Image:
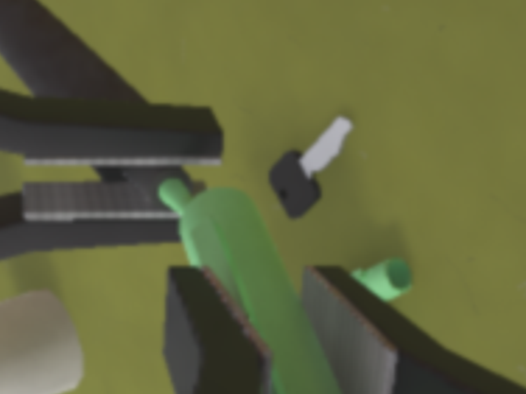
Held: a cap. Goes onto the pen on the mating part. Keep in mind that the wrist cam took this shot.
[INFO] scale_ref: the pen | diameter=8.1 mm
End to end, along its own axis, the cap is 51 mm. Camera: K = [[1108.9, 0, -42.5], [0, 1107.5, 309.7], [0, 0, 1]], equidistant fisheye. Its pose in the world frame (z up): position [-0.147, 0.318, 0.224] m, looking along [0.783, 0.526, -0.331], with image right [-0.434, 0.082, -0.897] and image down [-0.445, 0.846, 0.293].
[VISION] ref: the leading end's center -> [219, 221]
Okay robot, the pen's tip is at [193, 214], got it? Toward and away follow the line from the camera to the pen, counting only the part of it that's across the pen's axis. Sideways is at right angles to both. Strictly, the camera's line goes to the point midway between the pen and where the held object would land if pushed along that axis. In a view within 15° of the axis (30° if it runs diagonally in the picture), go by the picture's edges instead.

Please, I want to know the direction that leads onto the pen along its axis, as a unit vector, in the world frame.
[0.97, 0.01, -0.24]
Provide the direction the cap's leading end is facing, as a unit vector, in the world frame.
[0.90, -0.04, -0.44]
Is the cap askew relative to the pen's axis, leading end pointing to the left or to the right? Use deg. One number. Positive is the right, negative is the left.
+11.1
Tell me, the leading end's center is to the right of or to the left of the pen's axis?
Right
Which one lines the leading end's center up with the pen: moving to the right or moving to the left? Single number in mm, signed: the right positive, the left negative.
-2.1
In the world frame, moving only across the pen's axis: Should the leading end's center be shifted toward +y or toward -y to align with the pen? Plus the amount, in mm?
+y, 1.1 mm
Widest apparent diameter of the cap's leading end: 81 px
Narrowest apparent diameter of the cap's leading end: 68 px
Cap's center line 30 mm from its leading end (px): [268, 345]
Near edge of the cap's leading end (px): [195, 194]
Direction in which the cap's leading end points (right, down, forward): [0.00, -0.56, 0.83]
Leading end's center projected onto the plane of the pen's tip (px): [204, 205]
